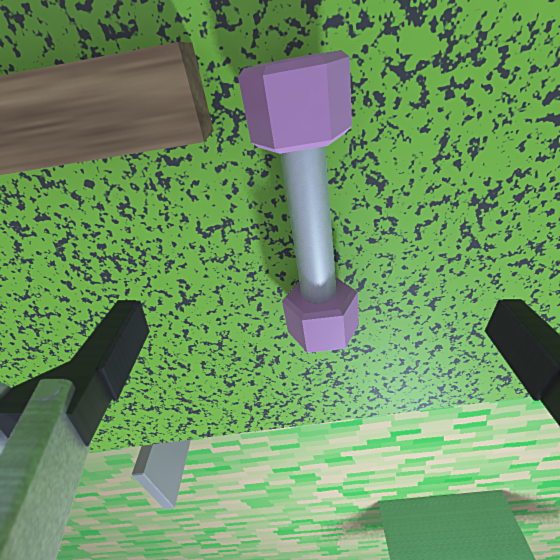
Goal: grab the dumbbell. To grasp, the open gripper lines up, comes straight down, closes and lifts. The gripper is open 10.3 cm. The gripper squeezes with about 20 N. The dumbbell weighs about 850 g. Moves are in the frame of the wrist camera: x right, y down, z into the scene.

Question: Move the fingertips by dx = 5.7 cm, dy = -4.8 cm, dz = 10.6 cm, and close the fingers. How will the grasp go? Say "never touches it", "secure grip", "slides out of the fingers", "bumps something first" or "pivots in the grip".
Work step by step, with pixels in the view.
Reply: Open fingertips: (306, 218) and (475, 217)
Their height above the table: 1.7 cm
Way in: a finger hits the dumbbell at (308, 221).
Answer: bumps something first

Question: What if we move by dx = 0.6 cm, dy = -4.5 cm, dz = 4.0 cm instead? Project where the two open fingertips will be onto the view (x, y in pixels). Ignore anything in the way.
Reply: (197, 198) and (444, 197)

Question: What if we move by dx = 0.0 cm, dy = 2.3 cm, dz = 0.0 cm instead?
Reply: (145, 393) and (490, 393)

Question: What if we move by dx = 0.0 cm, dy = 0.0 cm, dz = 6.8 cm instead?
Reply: (199, 301) and (405, 301)

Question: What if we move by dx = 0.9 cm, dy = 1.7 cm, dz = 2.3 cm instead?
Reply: (196, 354) and (476, 354)
